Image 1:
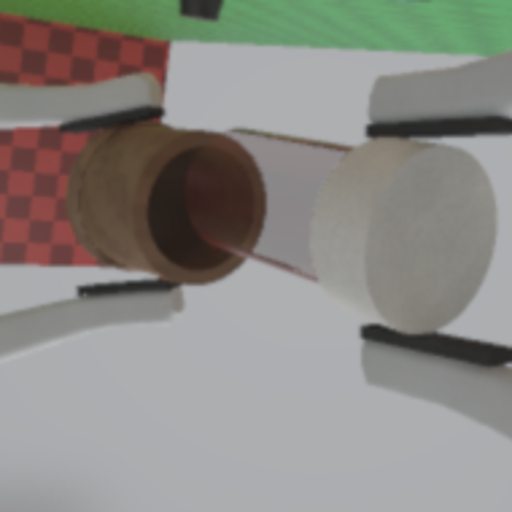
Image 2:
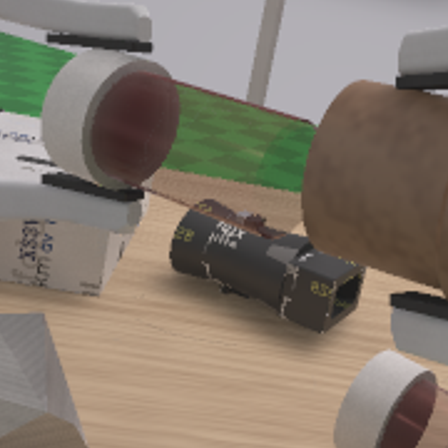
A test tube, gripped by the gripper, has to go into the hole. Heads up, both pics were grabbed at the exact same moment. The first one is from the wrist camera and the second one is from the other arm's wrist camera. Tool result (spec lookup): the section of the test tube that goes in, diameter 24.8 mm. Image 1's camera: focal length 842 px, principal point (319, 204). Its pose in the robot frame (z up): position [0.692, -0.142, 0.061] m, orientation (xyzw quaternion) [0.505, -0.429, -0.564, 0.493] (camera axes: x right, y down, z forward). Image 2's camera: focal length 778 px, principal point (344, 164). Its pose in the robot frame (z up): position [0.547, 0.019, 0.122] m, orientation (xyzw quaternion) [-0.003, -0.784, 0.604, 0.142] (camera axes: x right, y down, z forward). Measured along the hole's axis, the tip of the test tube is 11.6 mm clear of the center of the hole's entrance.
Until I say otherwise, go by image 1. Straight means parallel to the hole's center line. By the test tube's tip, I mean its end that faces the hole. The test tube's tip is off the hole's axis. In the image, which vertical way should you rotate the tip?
Down

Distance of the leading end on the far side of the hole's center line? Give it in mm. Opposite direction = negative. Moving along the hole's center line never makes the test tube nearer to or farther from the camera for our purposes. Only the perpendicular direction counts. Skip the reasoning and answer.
-1
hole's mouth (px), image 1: (203, 208)
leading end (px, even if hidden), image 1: (235, 188)
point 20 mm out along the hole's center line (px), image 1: (257, 219)
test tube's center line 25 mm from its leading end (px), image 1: (312, 208)
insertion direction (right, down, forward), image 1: [-0.64, -0.11, 0.76]
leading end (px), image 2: (293, 181)
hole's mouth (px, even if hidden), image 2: (349, 167)
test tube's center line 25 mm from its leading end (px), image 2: (196, 147)
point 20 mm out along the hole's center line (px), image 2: (263, 145)
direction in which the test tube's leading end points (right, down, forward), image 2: [0.85, 0.28, -0.44]
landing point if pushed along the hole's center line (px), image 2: (344, 195)
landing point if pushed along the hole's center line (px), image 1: (204, 183)

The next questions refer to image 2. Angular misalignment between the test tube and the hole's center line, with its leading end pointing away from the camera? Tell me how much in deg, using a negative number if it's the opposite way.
1

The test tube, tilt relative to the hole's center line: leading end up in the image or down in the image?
down

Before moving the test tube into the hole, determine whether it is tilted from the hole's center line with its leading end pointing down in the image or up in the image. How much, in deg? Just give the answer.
3 degrees down
